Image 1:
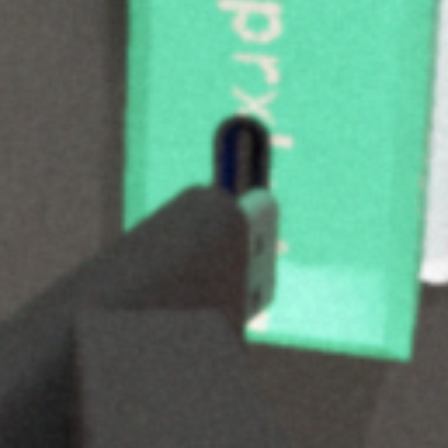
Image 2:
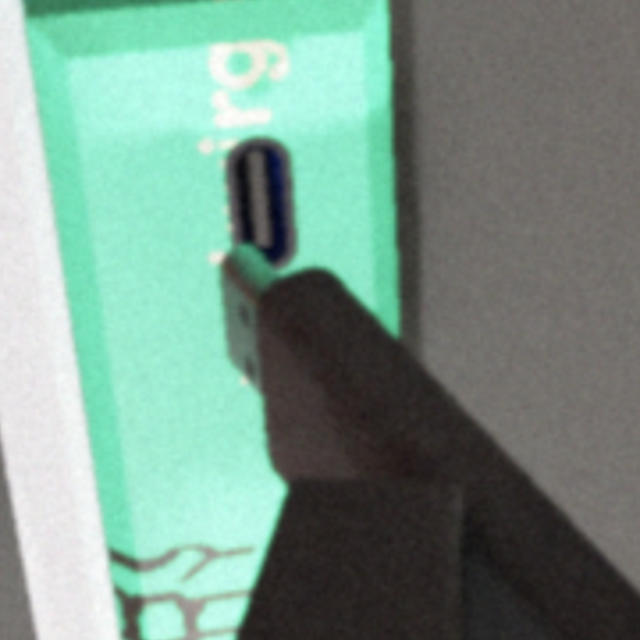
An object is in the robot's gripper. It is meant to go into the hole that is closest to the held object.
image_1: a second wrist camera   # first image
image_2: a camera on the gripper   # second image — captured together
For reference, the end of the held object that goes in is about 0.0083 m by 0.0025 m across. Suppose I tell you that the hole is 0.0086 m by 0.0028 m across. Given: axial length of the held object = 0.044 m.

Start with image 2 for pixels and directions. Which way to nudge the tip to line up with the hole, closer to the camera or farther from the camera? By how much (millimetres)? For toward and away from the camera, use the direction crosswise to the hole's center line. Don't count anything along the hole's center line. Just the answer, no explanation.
Farther, 0.6 mm
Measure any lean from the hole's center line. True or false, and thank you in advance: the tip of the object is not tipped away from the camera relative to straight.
True
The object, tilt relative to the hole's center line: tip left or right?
Left
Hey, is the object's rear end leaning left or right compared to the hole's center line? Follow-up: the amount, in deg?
Right, 17.8°
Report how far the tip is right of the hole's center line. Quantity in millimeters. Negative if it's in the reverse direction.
-2.7
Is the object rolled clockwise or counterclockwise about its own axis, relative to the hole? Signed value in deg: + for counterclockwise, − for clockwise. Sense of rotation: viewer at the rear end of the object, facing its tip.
0.0
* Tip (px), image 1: (262, 247)
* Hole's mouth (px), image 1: (240, 181)
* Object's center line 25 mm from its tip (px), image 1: (61, 411)
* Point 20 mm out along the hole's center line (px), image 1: (192, 313)
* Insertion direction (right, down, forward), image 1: [0.28, -0.26, 0.92]
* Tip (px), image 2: (240, 304)
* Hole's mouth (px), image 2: (261, 206)
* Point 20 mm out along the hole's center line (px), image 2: (322, 413)
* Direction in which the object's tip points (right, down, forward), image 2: [-0.58, -0.58, 0.57]
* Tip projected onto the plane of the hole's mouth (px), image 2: (214, 210)
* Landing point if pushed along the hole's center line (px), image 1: (281, 187)
